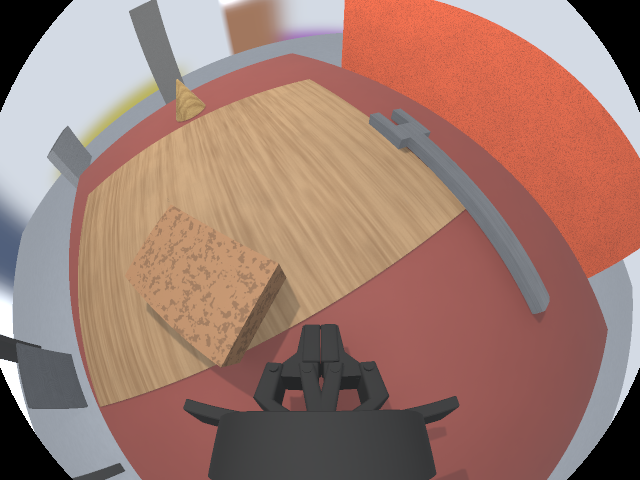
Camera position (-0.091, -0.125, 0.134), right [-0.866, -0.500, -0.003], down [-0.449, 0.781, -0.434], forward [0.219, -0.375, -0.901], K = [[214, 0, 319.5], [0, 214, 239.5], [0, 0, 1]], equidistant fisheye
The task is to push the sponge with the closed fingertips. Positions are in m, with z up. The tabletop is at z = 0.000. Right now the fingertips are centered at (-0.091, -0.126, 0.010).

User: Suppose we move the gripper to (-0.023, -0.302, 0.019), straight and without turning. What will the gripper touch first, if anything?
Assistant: Nothing

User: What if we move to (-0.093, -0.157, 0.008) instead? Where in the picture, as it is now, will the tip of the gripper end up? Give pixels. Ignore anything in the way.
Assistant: (350, 291)
